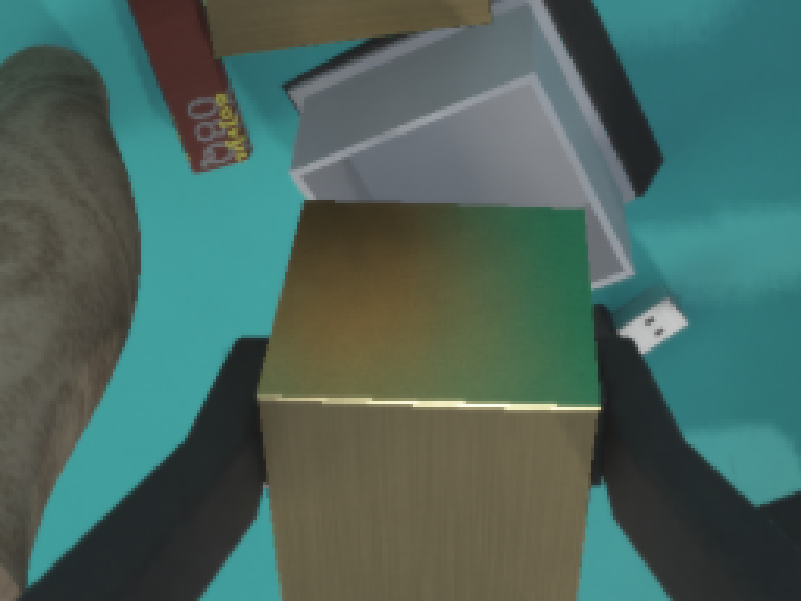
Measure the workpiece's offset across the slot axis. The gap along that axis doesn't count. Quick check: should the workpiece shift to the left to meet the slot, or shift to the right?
It should shift to the right.

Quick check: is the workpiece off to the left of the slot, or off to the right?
It's off to the left.

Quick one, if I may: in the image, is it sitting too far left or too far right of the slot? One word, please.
left

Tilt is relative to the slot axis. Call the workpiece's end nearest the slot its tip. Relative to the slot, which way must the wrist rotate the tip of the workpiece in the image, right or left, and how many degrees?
Left, 1.6 degrees

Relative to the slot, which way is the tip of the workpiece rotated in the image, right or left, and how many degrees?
Right, 1.6 degrees

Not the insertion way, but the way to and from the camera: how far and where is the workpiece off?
1.6 mm too close to the camera

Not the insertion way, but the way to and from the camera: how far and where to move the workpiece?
1.6 mm farther from the camera

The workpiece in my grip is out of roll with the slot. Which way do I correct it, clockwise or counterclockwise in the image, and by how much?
Counterclockwise, by 26.0°.

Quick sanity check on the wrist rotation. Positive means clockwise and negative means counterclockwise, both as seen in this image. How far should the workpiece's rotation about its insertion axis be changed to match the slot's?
-26.0°

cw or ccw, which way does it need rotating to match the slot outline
ccw

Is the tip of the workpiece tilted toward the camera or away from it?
away
